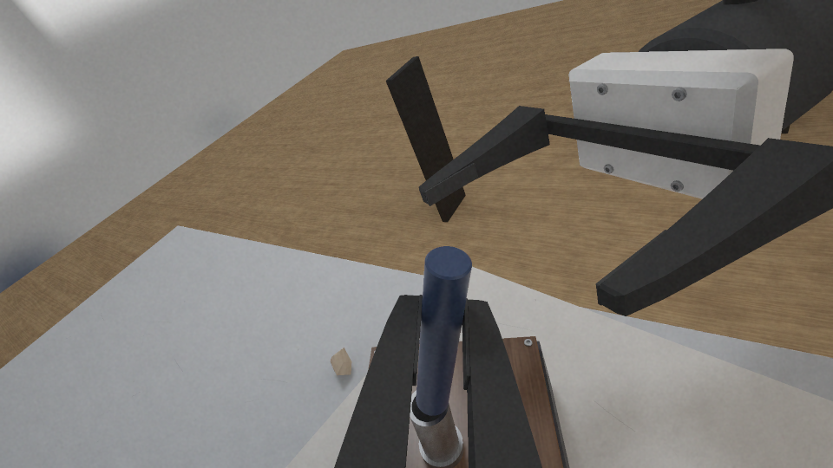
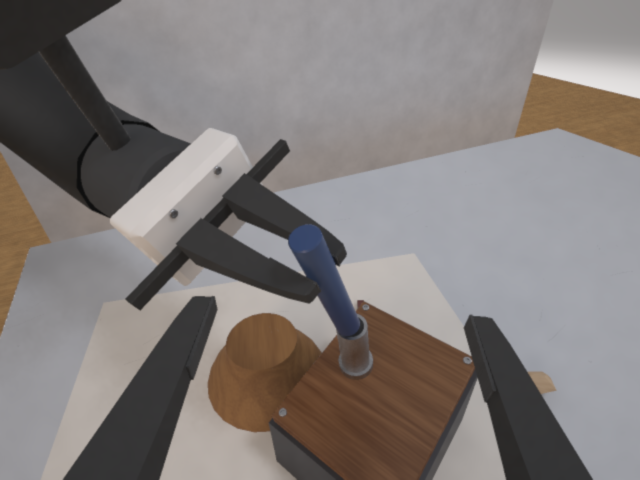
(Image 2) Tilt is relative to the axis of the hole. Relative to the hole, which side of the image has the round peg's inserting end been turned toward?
Right
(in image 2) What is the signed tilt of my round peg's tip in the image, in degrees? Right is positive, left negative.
8°
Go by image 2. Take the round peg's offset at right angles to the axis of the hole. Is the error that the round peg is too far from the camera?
No
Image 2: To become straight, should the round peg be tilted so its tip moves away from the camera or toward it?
It should be tilted so its tip moves toward the camera.
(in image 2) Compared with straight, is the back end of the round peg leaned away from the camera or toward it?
Toward the camera
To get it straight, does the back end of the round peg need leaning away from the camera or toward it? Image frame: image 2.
Away from the camera
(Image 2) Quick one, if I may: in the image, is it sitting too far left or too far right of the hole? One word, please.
left
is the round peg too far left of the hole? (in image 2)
yes
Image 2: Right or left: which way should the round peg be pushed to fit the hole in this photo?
It should be pushed to the right.
